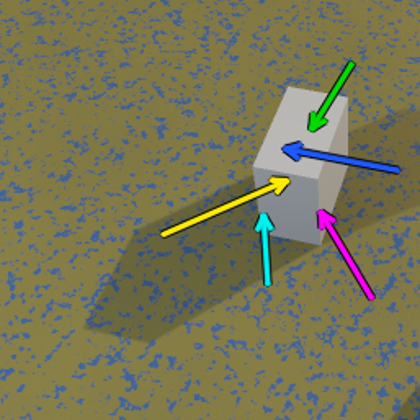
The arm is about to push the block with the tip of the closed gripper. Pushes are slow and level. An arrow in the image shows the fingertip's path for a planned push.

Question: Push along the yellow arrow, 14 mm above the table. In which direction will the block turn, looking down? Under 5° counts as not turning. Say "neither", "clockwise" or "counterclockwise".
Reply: counterclockwise
